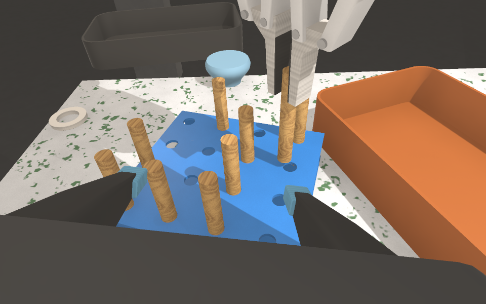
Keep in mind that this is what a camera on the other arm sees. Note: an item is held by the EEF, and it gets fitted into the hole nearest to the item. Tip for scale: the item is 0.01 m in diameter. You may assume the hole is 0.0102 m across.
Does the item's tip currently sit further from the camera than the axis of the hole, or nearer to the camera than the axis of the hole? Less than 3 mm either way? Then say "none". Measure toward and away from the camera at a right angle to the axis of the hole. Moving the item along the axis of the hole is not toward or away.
none
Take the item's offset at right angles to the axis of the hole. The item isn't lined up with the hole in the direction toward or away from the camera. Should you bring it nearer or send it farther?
Nearer
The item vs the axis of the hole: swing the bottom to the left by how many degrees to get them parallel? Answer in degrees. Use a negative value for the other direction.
-0.6
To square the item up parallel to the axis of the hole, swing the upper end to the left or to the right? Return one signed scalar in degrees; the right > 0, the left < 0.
-0.6
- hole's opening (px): (289, 166)
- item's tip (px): (284, 158)
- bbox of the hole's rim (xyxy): [282, 161, 297, 171]
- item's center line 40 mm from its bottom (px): (288, 111)
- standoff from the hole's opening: 6 mm
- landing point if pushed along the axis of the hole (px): (283, 164)
